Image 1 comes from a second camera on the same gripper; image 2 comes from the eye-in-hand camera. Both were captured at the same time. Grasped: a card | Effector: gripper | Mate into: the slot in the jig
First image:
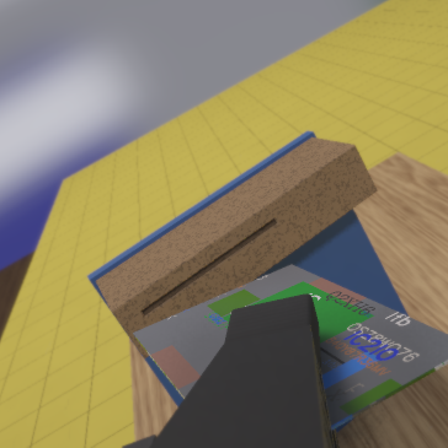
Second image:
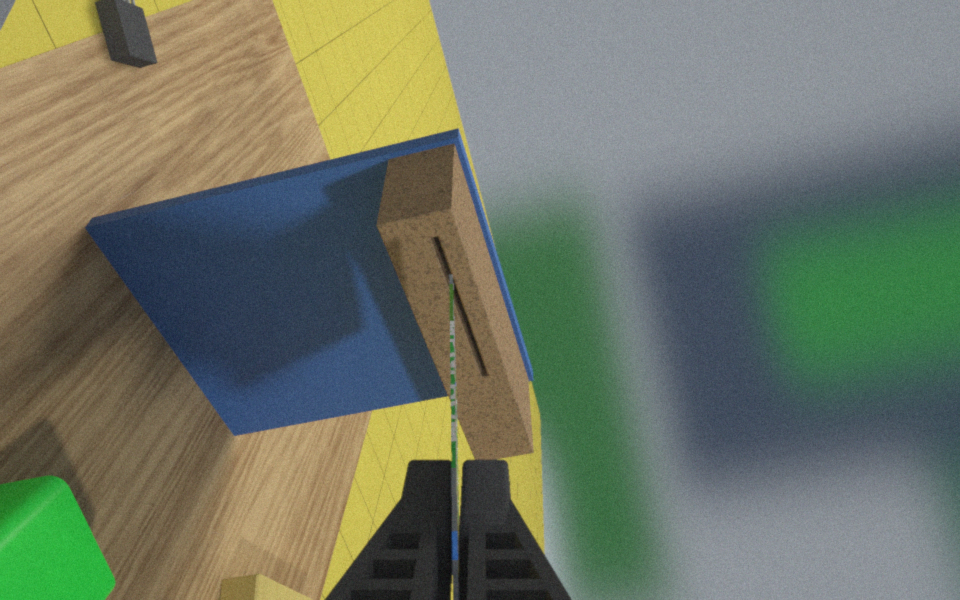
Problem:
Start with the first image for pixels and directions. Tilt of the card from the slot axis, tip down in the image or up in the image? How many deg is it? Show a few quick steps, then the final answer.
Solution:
Tip at [216, 297]
50 mm back along its center line: [288, 348]
If it were straight, that would be at [280, 359]
The difference has a component of 9.1 px up in the image
At about 3.94 px/mm, that's 9.1 / 3.94 = 2.3 mm
Its tail end leans asin(2.3 / 50) = 3° that way, so its tip points down in the image
So: Down, 3°
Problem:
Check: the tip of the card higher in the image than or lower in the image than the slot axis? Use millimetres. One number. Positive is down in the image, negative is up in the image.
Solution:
3.3
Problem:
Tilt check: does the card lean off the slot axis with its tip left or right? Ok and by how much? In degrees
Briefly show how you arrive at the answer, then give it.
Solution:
Tip at [216, 297]
50 mm back along its center line: [288, 348]
If it were straight, that would be at [280, 359]
The difference has a component of 8.0 px right
At about 3.86 px/mm, that's 8.0 / 3.86 = 2.1 mm
Its tail end leans asin(2.1 / 50) = 2° that way, so its tip points left
So: Left, 2°
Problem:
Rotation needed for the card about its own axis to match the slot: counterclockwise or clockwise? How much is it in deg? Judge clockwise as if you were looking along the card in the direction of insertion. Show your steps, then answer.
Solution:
Across its tip, its midline runs from [137, 332] to [288, 267]
Matched to the slot, that would run from [146, 350] to [280, 249]
So it's rolled about 15° clockwise
So: Counterclockwise, 15°
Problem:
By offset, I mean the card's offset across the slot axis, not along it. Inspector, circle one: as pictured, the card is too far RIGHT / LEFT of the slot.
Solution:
Left
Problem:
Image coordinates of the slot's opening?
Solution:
[212, 265]
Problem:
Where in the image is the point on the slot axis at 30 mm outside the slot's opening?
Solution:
[242, 290]
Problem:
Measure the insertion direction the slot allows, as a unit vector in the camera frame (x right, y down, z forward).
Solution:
[-0.42, -0.11, 0.90]
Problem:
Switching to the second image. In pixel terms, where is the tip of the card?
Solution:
[453, 351]
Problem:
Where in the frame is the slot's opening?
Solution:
[461, 313]
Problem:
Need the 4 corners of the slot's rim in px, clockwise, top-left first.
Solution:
[430, 239], [438, 238], [487, 375], [481, 377]
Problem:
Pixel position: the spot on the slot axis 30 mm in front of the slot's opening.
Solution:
[459, 386]
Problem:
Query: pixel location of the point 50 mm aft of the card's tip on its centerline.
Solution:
[456, 520]
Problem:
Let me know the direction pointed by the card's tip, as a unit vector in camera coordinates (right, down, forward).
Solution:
[-0.04, -0.67, 0.74]
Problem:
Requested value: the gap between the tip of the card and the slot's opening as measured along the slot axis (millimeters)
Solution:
23.7 mm
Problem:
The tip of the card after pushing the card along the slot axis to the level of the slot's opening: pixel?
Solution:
[455, 295]
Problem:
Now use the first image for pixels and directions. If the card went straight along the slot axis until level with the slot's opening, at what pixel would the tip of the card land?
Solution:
[195, 277]
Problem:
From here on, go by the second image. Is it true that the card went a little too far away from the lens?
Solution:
No
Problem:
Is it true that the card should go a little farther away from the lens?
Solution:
Yes
